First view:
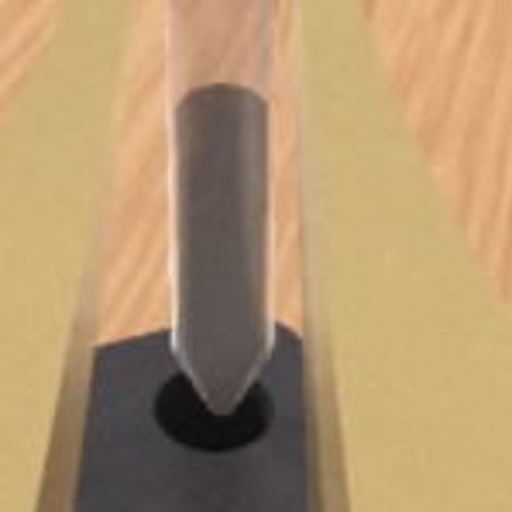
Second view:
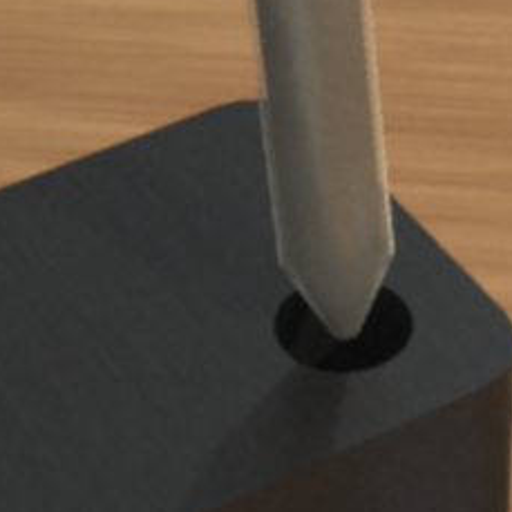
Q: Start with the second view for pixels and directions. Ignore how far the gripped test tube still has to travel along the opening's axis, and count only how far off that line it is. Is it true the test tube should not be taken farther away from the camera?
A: No
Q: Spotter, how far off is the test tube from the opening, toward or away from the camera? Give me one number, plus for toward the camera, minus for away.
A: +1 mm
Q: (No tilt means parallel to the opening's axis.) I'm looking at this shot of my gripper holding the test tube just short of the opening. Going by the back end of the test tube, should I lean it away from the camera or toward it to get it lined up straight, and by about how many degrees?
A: Toward the camera, 3°
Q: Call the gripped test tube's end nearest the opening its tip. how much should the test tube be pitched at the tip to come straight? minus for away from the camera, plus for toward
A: -3°
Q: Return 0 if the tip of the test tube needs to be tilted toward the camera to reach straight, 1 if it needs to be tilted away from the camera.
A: 1
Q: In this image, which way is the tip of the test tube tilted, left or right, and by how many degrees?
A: Right, 5 degrees
